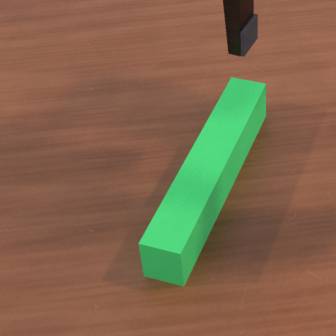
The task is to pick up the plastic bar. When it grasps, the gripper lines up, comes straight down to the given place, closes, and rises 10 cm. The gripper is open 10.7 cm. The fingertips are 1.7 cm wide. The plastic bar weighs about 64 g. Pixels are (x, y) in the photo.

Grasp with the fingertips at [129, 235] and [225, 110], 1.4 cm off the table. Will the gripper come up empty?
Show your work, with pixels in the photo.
Way in: a finger hits the plastic bar at [221, 96].
Answer: Yes
